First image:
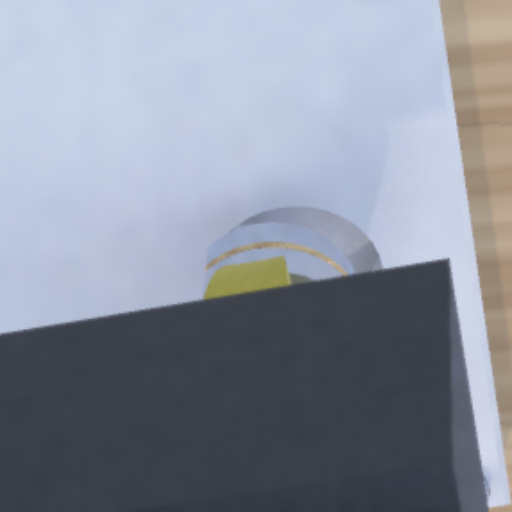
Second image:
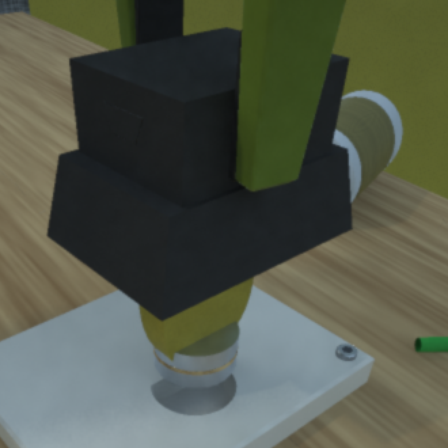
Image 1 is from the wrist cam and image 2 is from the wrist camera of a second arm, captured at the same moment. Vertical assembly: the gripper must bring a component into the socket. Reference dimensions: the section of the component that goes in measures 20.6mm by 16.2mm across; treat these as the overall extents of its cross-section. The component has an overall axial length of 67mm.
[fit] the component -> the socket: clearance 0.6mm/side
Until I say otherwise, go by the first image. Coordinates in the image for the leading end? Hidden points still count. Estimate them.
x=272, y=292

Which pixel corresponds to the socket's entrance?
x=295, y=281

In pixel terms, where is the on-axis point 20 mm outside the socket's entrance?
x=299, y=393

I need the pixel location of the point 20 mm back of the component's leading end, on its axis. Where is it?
x=272, y=410

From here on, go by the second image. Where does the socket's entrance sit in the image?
x=193, y=384

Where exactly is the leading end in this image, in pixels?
x=194, y=362

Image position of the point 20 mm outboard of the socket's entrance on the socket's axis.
x=196, y=320

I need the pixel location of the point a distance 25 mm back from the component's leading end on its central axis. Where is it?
x=198, y=275

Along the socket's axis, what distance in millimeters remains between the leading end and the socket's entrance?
5 mm

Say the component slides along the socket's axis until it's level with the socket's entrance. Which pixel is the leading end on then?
x=193, y=375

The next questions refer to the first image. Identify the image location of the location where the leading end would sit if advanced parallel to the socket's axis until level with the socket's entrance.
x=272, y=270

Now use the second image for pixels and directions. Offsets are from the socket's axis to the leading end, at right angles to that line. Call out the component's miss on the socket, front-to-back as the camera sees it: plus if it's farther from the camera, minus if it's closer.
+3 mm
